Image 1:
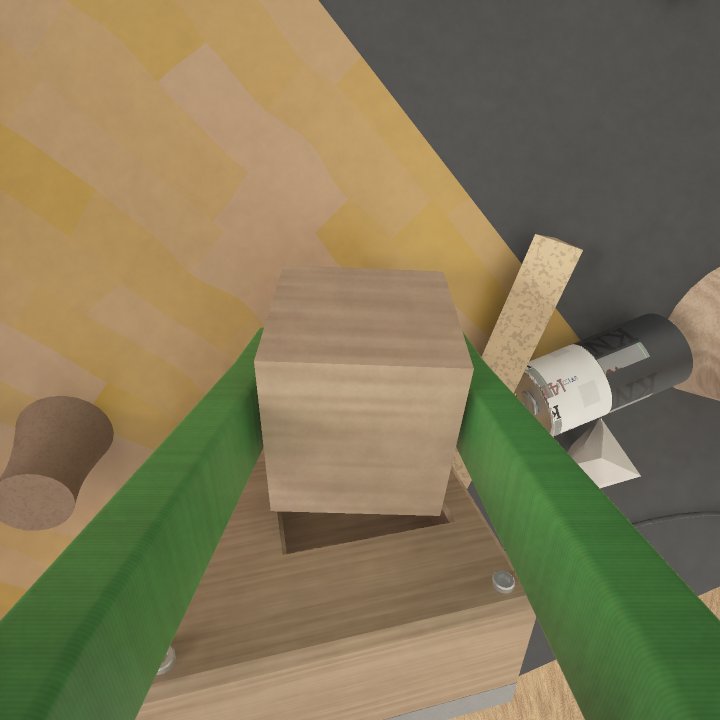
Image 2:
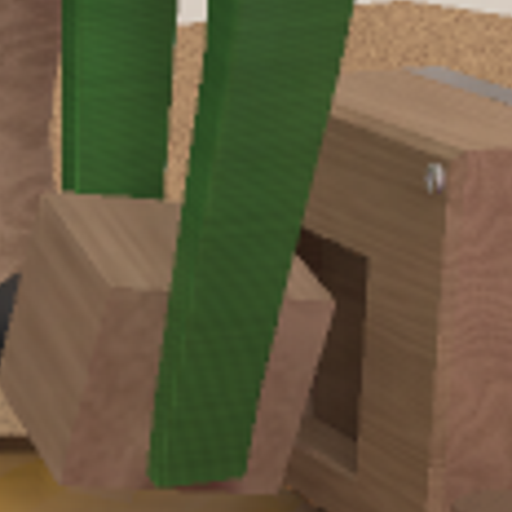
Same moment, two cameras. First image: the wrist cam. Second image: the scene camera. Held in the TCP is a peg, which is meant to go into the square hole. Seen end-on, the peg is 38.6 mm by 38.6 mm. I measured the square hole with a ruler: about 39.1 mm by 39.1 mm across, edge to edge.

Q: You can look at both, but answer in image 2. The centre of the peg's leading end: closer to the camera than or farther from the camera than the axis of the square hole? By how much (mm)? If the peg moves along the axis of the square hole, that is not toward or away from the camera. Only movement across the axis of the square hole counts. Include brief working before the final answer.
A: Image 2: leading end at [266, 350], square hole at [312, 344]
Image 1: leading end at [356, 450], square hole at [352, 477]
Let g be the gap along the axis, d the offset away from image 2's camera, and s the offset downward in image 2
s ≈ 0.3 mm
In image 2 it looks 8.1 mm out along the axis: 0.91 g + 0.42 d = 8.1
In image 1 it looks 1.1 mm across the axis (right is positive): 0.88 d - 0.48 s = 1.1
Solving: g = 8.2 mm, d = 1.4 mm
Final answer: 1.4 mm farther

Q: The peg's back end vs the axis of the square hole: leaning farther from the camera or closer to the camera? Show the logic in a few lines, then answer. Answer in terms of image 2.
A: If it were straight, the peg would be seen about 66° from end-on
It's seen about 64° from end-on
Its back end leans 66 - 64 = 2° closer to the camera, so its leading end points farther from the camera
Final answer: Closer

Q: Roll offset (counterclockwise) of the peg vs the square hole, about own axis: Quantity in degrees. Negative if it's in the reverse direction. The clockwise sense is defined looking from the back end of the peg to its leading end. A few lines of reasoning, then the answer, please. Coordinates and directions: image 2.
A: Across its leading end, its midline runs from [239, 443] to [295, 253]
Matched to the square hole, that would run from [249, 452] to [285, 245]
So it's rolled about 14° clockwise
Final answer: -14

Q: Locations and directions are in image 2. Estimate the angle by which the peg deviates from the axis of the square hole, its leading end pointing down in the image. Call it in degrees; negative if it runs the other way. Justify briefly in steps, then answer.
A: Leading end at [266, 350]
30 mm back along its center line: [114, 340]
If it were straight, that would be at [112, 362]
The difference has a component of 22.2 px up in the image
At about 5.64 px/mm, that's 22.2 / 5.64 = 3.9 mm
Its back end leans asin(3.9 / 30) = 7° that way, so its leading end points down in the image
Final answer: +7

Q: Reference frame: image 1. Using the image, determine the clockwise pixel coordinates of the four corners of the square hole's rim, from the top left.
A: [272, 442], [399, 424], [449, 519], [286, 550]

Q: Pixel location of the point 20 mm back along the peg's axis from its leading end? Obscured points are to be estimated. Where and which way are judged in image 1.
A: [359, 391]

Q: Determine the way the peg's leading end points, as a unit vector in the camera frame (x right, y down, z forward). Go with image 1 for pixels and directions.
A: [-0.04, 0.80, 0.59]

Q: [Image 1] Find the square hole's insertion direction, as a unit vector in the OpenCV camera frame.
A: [-0.01, 0.88, 0.48]

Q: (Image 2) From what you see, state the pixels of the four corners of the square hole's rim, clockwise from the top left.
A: [272, 216], [365, 261], [353, 477], [262, 420]

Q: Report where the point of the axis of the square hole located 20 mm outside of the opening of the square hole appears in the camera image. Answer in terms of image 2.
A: [210, 353]

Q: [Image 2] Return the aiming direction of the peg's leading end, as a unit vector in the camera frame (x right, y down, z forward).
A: [0.95, 0.02, 0.32]

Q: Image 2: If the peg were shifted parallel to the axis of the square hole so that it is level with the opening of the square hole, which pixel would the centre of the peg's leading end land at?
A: [308, 346]

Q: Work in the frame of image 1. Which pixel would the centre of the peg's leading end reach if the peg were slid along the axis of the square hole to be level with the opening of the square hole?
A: [356, 474]

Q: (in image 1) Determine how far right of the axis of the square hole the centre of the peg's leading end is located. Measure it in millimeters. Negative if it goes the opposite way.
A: +1.1

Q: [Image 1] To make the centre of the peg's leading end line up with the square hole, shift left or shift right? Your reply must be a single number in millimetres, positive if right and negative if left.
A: -1.1
